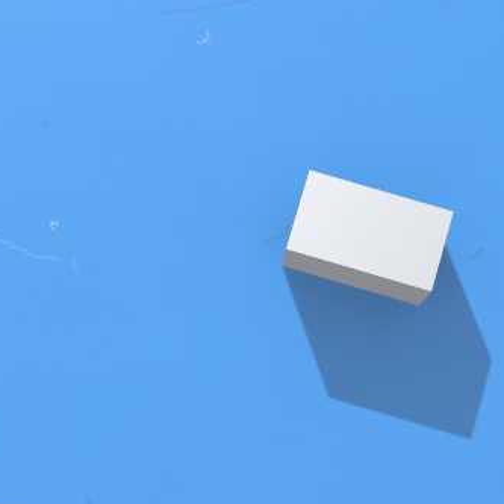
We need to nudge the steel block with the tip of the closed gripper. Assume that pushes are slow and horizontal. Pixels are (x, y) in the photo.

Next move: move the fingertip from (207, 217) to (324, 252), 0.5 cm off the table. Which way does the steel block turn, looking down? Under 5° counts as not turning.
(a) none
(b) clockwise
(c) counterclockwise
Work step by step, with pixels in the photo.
In the photo, it goes mostly right.
The center of mass is at (365, 239). Projected to the push's height, it's at (363, 243).
The push's line passes below the center of mass.
Pushing right, below the center of mass, turns it counterclockwise.
Answer: c
